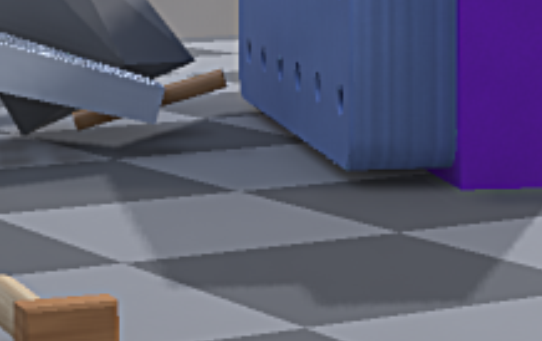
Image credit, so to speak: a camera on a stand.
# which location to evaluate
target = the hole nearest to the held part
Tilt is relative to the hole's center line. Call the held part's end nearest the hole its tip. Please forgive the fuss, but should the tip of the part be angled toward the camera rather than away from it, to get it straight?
No
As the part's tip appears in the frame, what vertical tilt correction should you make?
Tip tilted down
